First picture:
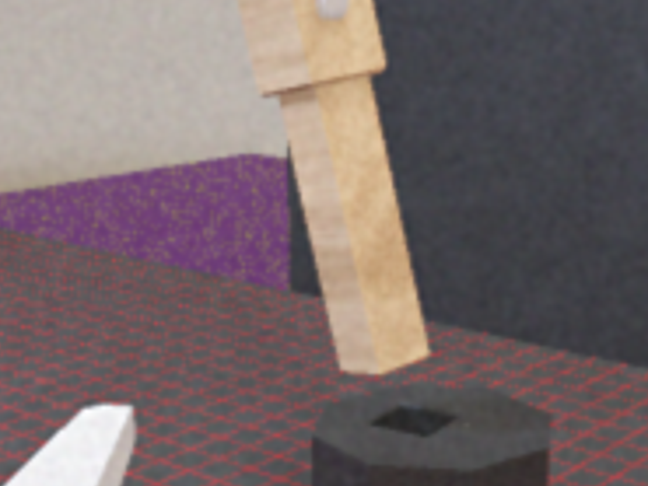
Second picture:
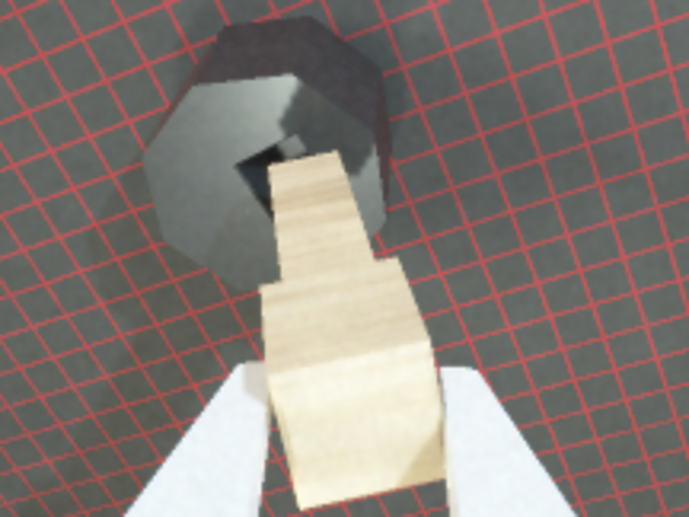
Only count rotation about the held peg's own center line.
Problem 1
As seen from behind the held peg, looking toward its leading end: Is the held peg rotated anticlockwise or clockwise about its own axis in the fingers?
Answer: anticlockwise
